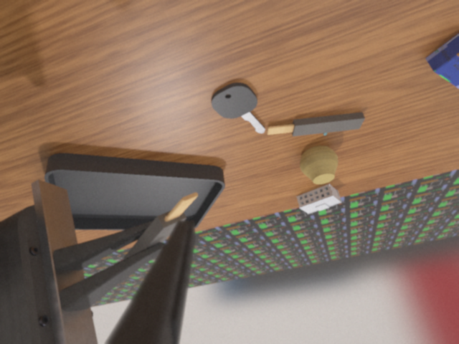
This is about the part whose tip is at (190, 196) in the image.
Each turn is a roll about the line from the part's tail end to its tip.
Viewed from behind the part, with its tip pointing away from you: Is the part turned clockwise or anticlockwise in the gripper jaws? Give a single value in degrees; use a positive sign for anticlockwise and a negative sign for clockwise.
-13
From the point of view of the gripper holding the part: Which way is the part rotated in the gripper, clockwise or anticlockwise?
clockwise
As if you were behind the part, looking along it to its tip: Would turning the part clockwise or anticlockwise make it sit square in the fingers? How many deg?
anticlockwise, 13°
